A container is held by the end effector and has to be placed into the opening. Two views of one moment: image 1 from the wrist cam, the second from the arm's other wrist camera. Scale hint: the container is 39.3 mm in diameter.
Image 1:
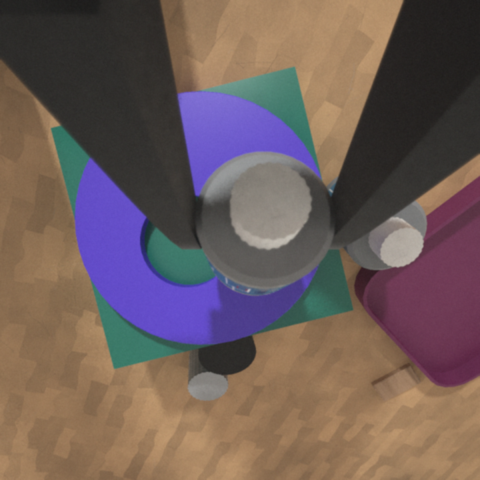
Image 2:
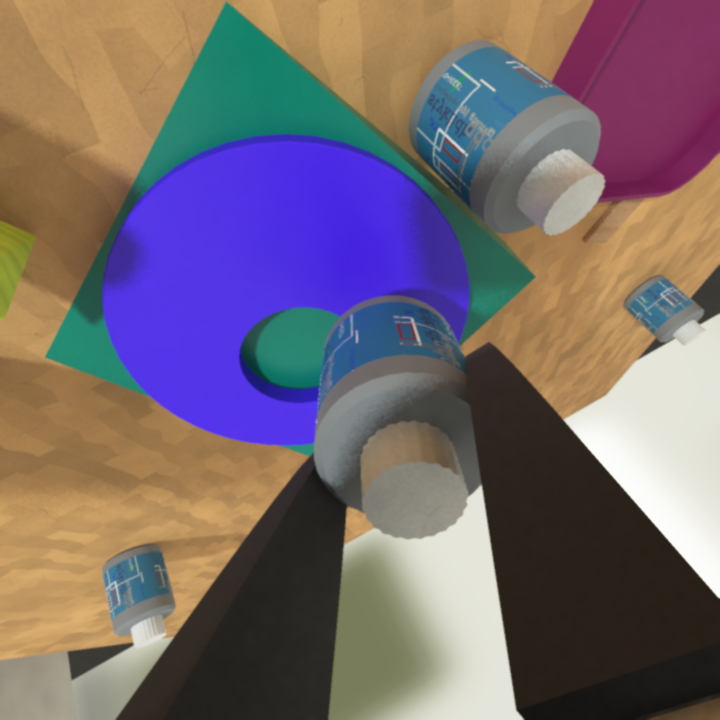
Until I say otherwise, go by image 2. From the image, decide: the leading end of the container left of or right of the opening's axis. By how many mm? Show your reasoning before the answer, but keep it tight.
Leading end at (389, 355), opening at (302, 359)
Gap along the axis ≈ 22.7 mm
Pushed straight in, it lands at (375, 312)
Its miss has a component of 80.6 px right
Scale that way ≈ 2.89 px/mm
Offset = 80.6 / 2.89 = 27.9 mm
=> 27.9 mm right
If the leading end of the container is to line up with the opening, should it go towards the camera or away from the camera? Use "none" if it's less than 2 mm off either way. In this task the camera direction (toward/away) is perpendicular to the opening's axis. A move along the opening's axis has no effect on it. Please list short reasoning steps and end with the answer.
Leading end at (389, 355), opening at (302, 359)
Gap along the axis ≈ 22.7 mm
Pushed straight in, it lands at (375, 312)
Its miss has a component of 32.2 px towards the camera
Scale that way ≈ 2.29 px/mm
Offset = 32.2 / 2.29 = 14.1 mm
=> Away
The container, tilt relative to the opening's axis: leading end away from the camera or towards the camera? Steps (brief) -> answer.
Leading end at (389, 355)
50 mm back along its center line: (409, 470)
If it were straight, that would be at (435, 501)
The difference has a component of 30.0 px towards the camera
At about 2.7 px/mm, that's 30.0 / 2.7 = 11.1 mm
Its rear end leans asin(11.1 / 50) = 13° that way, so its leading end points away from the camera
=> Away
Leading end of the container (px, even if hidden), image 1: (254, 246)
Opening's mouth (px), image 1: (186, 241)
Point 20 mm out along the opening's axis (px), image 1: (179, 242)
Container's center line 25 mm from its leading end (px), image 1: (259, 232)
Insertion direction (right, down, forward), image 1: [0.00, -0.03, 1.00]
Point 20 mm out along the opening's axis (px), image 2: (306, 398)
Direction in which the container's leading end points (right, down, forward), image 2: [-0.02, -0.47, 0.88]
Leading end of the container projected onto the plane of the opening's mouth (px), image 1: (252, 244)
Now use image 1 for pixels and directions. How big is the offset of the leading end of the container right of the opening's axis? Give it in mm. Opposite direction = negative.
31.2
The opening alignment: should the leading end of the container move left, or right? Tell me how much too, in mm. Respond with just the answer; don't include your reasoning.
31.2 mm left
